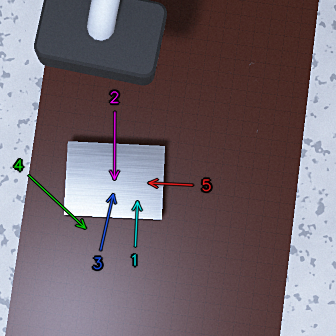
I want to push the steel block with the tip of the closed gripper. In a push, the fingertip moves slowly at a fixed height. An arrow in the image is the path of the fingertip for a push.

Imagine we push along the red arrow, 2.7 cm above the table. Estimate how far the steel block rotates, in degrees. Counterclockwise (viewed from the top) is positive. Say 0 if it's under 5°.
0

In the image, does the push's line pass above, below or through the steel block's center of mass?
Through it

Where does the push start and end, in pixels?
From (192, 185) to (149, 183)
